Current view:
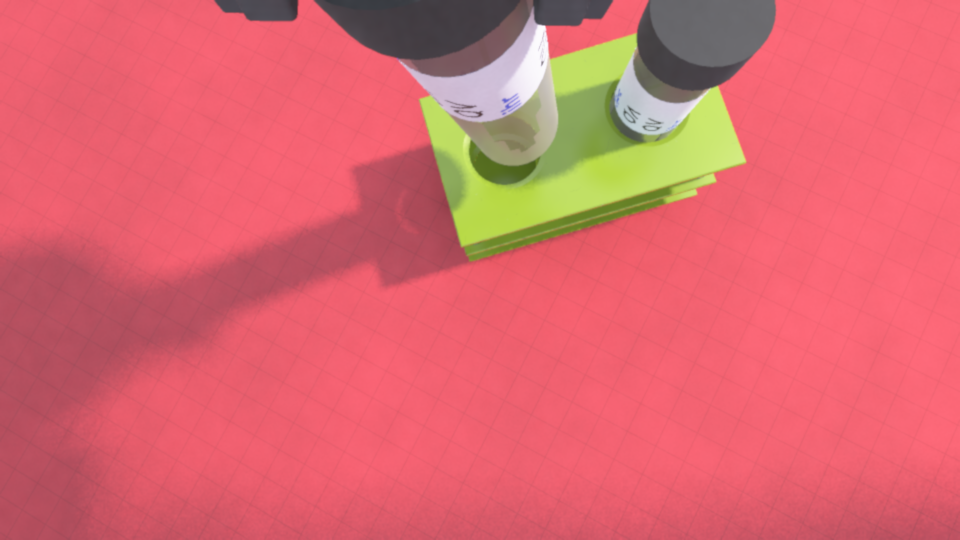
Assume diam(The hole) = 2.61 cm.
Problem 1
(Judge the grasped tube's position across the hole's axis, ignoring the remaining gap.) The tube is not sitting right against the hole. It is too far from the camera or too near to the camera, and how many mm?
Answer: Too near to the camera, by 3.4 mm.
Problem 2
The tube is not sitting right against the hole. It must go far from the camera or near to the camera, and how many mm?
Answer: Far from the camera, by 3.4 mm.
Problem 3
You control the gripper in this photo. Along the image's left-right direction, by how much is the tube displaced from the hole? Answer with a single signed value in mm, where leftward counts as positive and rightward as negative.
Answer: -3.1 mm
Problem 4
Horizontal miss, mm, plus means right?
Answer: 3.1 mm
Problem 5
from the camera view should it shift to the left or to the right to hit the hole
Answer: to the left
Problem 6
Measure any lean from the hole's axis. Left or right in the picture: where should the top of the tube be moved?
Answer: Right
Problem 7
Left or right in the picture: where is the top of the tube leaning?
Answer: Left
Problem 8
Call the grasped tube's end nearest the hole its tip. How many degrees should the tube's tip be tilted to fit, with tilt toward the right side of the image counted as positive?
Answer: -9°
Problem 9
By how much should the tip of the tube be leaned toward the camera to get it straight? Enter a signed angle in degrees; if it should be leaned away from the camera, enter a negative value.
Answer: 8°
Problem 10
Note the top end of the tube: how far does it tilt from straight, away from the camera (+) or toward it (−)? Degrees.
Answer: -8°
